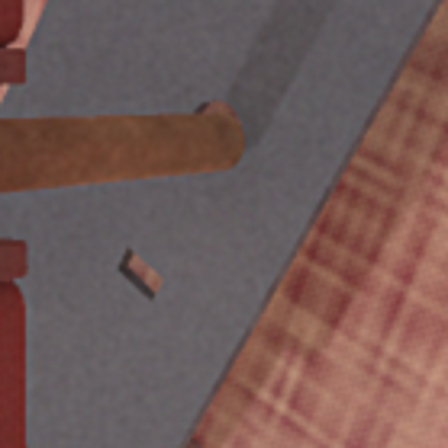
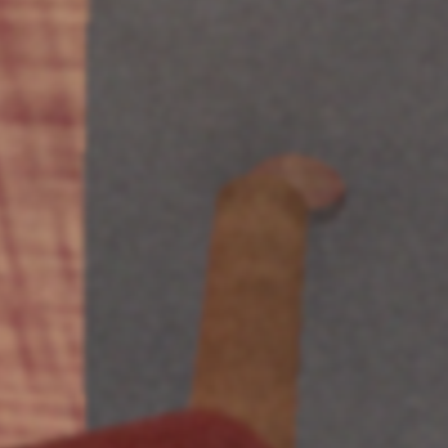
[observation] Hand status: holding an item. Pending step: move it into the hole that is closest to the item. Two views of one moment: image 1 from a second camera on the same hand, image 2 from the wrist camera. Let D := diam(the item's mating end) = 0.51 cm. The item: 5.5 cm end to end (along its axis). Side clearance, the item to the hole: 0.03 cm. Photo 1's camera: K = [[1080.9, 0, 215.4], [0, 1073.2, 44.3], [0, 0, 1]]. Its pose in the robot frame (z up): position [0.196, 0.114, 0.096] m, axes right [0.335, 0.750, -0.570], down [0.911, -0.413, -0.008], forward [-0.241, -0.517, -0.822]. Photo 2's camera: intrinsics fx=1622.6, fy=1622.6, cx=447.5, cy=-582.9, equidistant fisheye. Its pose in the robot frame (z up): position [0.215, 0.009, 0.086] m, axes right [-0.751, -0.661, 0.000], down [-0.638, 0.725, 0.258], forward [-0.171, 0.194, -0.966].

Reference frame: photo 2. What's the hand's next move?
Shift the item 1.7 mm right. Then push it straight in.
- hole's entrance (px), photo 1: [214, 131]
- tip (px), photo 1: [220, 141]
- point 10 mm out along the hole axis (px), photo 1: [143, 139]
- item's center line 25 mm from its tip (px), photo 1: [5, 155]
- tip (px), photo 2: [261, 207]
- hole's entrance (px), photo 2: [295, 192]
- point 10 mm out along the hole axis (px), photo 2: [280, 320]
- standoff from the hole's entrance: 1.3 mm
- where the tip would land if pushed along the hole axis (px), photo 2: [263, 191]
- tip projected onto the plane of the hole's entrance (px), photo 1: [229, 140]
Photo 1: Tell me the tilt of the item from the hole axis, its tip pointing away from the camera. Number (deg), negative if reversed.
-1
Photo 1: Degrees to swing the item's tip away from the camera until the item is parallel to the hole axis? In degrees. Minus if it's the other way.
1
